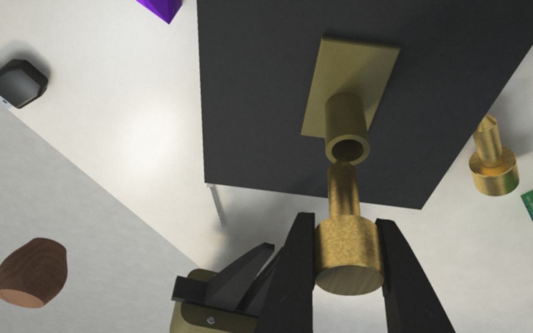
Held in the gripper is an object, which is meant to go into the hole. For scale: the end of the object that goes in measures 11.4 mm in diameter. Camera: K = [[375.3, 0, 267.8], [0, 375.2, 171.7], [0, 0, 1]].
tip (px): [340, 159]
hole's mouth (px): [347, 150]
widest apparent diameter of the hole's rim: 32 px
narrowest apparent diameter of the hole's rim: 23 px
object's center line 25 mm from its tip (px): [344, 207]
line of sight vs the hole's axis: 44 degrees
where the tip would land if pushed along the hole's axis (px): [340, 159]
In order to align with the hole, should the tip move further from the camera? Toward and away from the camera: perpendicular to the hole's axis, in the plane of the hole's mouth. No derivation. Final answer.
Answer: no
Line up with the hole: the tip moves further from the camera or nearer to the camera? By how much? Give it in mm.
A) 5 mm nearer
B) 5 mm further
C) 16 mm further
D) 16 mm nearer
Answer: A
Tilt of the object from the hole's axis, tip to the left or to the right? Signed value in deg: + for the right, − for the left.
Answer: 0
